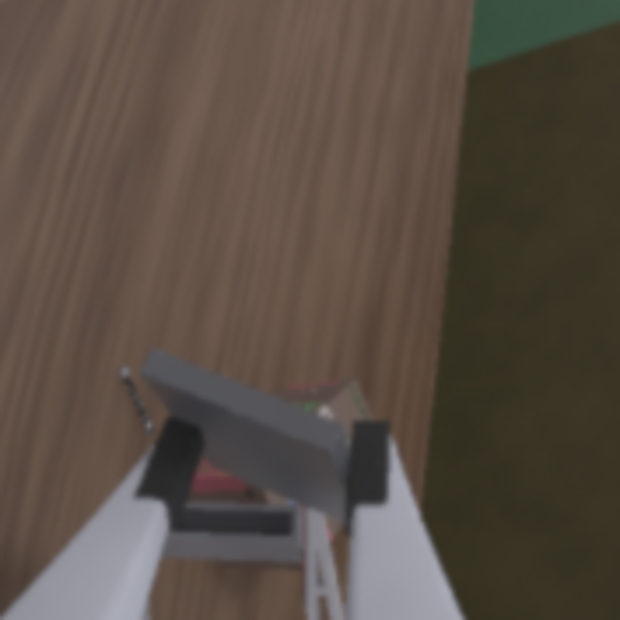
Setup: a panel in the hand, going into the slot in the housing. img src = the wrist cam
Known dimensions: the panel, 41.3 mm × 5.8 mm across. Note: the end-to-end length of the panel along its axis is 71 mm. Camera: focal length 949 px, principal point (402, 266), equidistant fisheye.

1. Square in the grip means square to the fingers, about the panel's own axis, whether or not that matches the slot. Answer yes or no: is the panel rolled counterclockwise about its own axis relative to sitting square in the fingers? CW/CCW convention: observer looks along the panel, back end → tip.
No
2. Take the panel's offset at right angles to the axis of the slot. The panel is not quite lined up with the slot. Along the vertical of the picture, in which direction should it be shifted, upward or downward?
Downward
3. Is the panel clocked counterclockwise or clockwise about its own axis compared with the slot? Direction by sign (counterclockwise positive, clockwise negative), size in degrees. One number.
-22
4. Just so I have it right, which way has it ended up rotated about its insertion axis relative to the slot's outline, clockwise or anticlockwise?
Clockwise
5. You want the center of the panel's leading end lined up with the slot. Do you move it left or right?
Left
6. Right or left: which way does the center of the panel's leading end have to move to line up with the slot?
Left
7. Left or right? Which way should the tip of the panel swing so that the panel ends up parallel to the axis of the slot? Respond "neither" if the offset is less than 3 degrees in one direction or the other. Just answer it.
neither
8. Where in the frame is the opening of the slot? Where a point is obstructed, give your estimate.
(213, 521)
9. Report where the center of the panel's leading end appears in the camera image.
(286, 487)
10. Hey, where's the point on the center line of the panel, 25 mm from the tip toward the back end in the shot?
(272, 461)
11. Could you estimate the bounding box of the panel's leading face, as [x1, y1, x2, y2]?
[211, 448, 364, 526]
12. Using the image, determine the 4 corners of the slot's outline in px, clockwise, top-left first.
(137, 505), (292, 511), (291, 535), (135, 529)
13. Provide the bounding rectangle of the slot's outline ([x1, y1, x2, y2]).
[135, 505, 292, 535]
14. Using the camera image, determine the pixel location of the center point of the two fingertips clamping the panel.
(277, 434)
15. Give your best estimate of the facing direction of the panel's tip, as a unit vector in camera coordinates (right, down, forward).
[0.02, 0.46, 0.89]
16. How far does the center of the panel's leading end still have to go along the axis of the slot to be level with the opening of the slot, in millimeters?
Hard to tell at this size: roughly 0 to 21 mm. A closer look would help.
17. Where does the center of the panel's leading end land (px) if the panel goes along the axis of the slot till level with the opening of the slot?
(288, 491)
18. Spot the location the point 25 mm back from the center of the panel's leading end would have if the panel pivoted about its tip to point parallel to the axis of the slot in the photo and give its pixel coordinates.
(274, 462)
